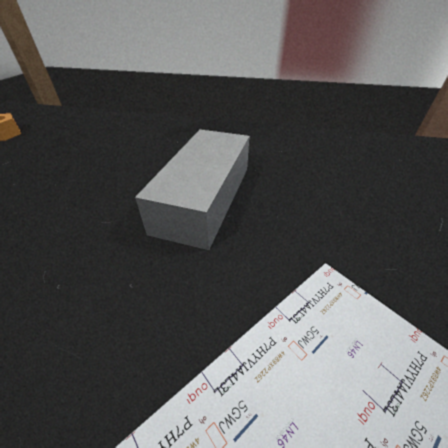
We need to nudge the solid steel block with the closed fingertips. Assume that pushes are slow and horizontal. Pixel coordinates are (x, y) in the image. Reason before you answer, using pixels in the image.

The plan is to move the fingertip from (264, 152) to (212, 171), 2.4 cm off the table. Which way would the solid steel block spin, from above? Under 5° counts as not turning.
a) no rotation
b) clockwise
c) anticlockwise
Center of mass: (203, 180)
The line of the push goes through the center of mass.
The fingertip meets that side 52° from head-on, so it slides along it, and the force ends up right of the center of mass.
That turns it counterclockwise.
Answer: c
